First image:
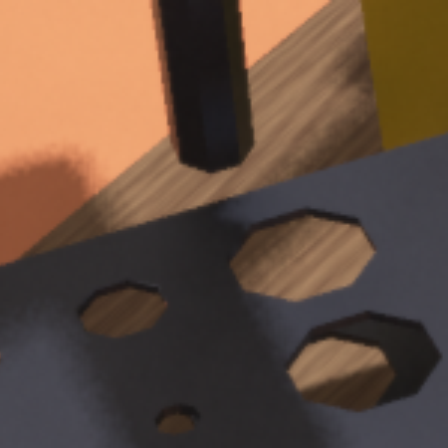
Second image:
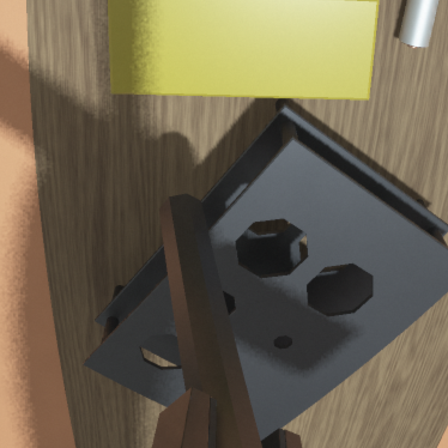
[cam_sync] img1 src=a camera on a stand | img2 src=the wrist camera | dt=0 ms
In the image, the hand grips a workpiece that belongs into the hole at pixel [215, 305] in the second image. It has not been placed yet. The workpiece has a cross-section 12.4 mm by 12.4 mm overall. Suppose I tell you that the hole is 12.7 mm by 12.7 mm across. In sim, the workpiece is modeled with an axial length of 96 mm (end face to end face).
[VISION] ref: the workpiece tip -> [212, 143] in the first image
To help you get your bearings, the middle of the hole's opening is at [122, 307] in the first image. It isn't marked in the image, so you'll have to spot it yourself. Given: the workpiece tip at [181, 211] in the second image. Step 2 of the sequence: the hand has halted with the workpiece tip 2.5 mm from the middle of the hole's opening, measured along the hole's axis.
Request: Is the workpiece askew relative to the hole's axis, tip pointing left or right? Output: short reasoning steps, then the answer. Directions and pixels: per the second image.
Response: Tip at [181, 211]
50 mm back along its center line: [207, 344]
If it were straight, that would be at [165, 331]
The difference has a component of 42.1 px right
At about 4.53 px/mm, that's 42.1 / 4.53 = 9.3 mm
Its rear end leans asin(9.3 / 50) = 11° that way, so its tip points left
=> left

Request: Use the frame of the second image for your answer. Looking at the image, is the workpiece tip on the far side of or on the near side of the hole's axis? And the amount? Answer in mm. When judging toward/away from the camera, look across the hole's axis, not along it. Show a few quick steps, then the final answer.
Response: The second image: tip at [181, 211], hole at [215, 305]
The first image: tip at [212, 143], hole at [122, 307]
Let g be the gap along the axis, d the offset away from the second image's camera, and s the offset to the right in the second image
s ≈ -12.5 mm
In the second image it looks -26.7 mm out along the axis: 0.66 g + 0.75 d + 0.04 s = -26.7
In the first image it looks 22.0 mm out along the axis: 0.8 g - 0.38 d - 0.46 s = 22.0
Solving: g = 2.6 mm, d = -37.2 mm
=> near side, 37.2 mm

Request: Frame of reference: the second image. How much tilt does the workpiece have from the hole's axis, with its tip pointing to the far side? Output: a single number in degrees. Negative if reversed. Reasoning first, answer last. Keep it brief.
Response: If it were straight, the workpiece would be seen about 32° from end-on
It's seen about 38° from end-on
Its rear end leans 38 - 32 = 6° to the far side, so its tip points to the near side
=> -6
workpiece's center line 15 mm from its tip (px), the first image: [204, 72]
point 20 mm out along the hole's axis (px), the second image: [214, 348]
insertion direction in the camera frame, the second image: [0.00, -0.34, 0.94]
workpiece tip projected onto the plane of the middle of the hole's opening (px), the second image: [182, 207]
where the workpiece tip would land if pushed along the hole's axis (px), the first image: [215, 156]
